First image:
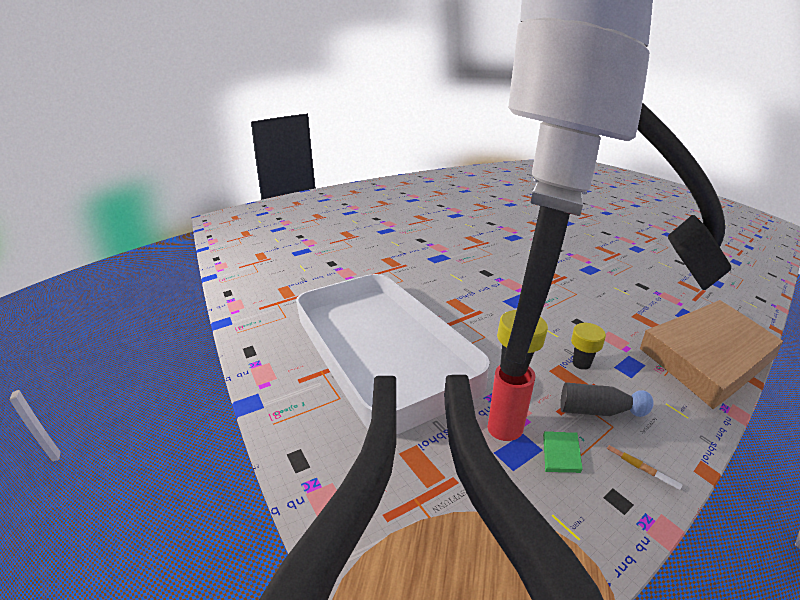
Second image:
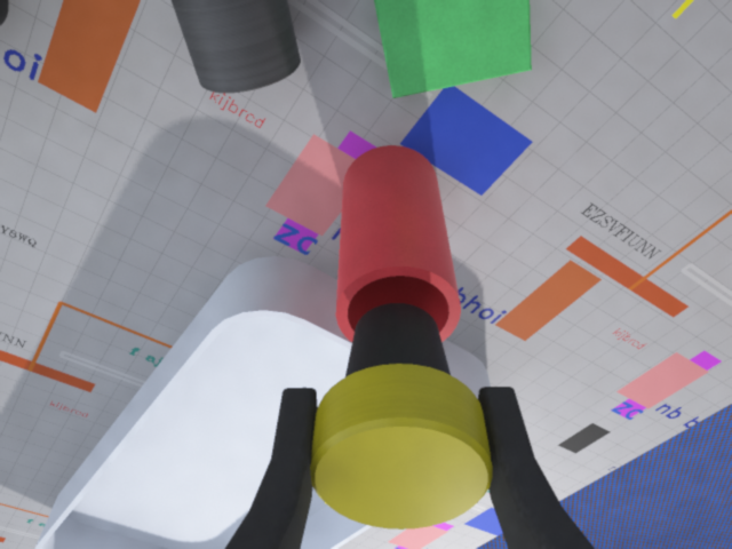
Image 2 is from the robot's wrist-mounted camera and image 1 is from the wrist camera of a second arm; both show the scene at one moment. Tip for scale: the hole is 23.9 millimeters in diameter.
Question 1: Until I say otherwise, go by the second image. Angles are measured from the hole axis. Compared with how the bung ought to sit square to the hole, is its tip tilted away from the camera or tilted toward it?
Away from the camera
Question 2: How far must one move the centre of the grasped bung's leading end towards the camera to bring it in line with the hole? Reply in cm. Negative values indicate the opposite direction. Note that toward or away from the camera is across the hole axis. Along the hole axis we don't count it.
+0.20
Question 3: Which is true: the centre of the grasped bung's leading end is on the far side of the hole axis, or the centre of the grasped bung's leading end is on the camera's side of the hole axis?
far side
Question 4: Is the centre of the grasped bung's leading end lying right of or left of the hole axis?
left
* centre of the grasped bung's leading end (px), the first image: x=513, y=367
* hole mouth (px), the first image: x=515, y=374
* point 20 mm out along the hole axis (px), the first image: x=519, y=351
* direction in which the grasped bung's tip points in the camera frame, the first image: [-0.03, 0.87, 0.49]
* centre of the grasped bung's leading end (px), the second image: x=396, y=335
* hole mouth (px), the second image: x=398, y=314
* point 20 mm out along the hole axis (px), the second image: x=402, y=381
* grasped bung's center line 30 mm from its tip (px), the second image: x=399, y=443
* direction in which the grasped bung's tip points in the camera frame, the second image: [0.02, -0.59, 0.81]
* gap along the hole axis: 0.49 cm
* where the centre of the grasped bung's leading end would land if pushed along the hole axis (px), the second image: x=395, y=320
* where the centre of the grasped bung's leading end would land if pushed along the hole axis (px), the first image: x=512, y=373
